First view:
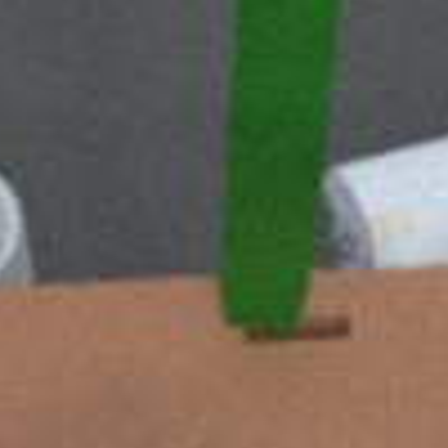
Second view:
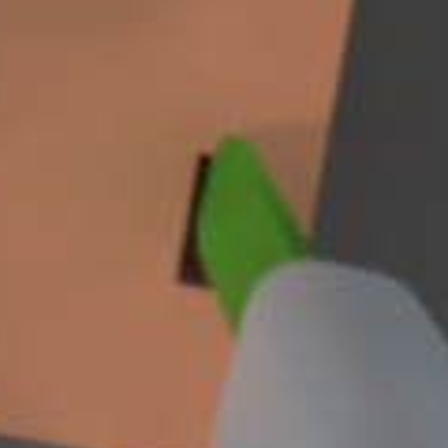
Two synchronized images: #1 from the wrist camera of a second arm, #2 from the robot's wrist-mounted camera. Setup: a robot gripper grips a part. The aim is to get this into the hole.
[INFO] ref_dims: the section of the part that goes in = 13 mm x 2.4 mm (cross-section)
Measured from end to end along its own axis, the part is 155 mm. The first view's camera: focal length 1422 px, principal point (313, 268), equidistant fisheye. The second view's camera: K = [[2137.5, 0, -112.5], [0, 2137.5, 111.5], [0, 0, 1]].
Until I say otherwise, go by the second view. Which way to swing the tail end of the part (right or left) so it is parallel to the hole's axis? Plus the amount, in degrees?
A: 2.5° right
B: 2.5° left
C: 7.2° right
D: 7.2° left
D
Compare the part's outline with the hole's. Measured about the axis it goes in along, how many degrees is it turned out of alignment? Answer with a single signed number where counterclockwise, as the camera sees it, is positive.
-3.7 degrees
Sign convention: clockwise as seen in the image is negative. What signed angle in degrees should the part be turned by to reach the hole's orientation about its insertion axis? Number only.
3.7
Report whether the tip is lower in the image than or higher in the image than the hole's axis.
Higher
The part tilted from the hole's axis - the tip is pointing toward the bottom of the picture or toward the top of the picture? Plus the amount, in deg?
Up, 7.9°
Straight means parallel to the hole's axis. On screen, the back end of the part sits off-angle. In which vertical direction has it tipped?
Down
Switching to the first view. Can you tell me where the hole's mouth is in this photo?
(296, 329)
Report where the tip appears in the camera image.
(260, 327)
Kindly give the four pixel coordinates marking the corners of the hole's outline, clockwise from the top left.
(243, 320), (348, 314), (350, 338), (244, 344)
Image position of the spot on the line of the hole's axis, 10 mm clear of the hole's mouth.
(294, 281)
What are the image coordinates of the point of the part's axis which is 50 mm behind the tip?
(287, 15)
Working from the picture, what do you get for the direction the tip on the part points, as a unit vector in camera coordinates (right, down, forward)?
[-0.09, 0.80, 0.60]
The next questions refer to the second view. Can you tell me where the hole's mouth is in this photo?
(206, 221)
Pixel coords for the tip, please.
(214, 176)
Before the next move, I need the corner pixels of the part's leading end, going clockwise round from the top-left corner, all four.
(220, 133), (230, 135), (208, 219), (198, 217)
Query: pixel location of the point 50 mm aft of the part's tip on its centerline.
(275, 303)
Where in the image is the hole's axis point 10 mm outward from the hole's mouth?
(204, 231)
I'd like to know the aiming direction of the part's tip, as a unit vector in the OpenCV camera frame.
[0.04, -0.20, 0.98]
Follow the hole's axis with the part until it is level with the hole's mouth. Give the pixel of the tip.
(214, 176)
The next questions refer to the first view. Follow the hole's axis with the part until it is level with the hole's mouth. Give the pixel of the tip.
(260, 331)
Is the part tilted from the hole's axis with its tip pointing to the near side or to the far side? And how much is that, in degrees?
Near side, 8.4°
